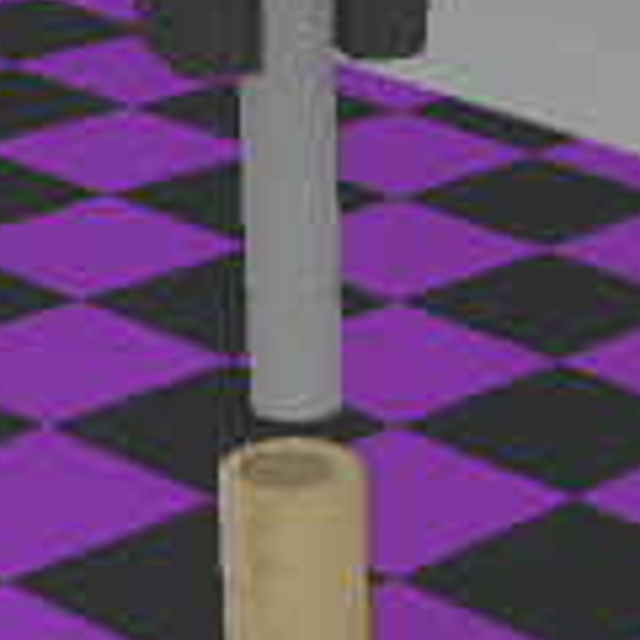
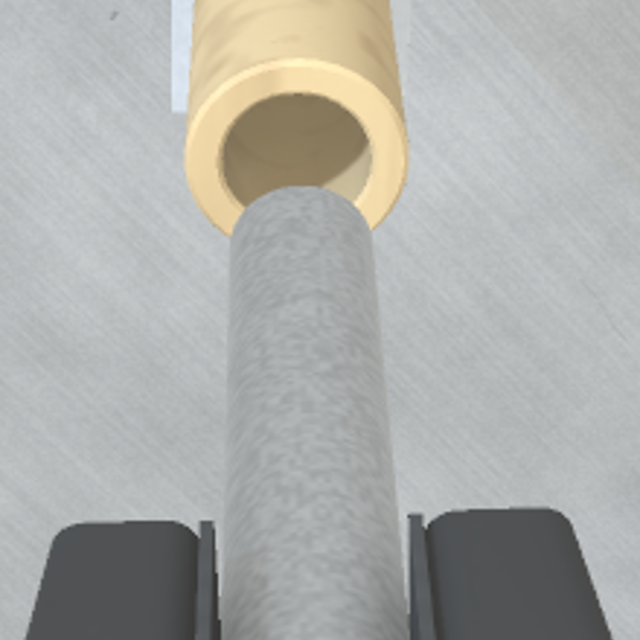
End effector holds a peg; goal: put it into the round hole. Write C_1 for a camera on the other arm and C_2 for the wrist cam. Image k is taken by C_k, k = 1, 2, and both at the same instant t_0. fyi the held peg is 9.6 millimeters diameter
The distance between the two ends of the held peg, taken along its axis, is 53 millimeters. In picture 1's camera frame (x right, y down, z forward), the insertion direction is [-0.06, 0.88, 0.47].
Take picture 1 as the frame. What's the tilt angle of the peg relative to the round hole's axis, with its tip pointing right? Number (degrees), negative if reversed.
0

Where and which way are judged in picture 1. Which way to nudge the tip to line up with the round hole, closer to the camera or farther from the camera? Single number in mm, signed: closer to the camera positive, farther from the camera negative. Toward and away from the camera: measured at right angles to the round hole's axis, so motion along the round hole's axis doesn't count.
-1.9
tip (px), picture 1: x=296, y=402
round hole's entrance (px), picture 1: x=291, y=466
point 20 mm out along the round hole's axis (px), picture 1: x=285, y=294
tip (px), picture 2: x=301, y=248
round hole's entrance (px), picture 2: x=297, y=163
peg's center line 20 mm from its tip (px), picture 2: x=307, y=420
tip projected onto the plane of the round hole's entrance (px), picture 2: x=299, y=188
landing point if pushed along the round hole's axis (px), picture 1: x=299, y=473
